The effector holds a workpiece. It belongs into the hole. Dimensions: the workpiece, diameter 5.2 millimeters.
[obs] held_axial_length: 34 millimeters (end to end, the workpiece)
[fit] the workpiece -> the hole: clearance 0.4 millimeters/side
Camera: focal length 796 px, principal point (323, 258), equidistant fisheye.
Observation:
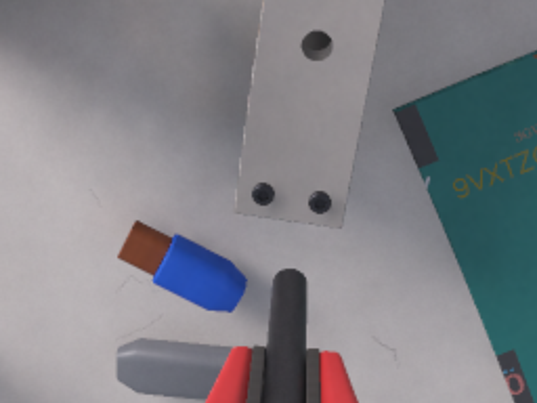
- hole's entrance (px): (317, 45)
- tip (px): (289, 283)
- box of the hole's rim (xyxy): [301, 30, 333, 61]
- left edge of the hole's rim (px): (301, 45)
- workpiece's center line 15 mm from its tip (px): (287, 338)
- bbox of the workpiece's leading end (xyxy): [272, 268, 307, 298]
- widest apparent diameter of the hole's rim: 32 px
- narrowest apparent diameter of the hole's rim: 31 px
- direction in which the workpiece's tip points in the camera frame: [-0.01, -0.46, 0.89]
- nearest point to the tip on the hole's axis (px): (318, 111)
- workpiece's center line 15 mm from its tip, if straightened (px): (287, 337)
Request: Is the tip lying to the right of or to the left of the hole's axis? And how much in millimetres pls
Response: 3.4 mm left
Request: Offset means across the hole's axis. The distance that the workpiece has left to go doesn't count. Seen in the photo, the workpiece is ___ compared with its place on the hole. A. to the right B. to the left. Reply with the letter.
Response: B
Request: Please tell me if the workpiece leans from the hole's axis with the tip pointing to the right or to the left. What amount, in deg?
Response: 0°
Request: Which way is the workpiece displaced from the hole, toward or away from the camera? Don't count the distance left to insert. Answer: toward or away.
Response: away
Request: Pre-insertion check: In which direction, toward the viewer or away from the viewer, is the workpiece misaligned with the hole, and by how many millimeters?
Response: Away from the viewer, 26.8 mm
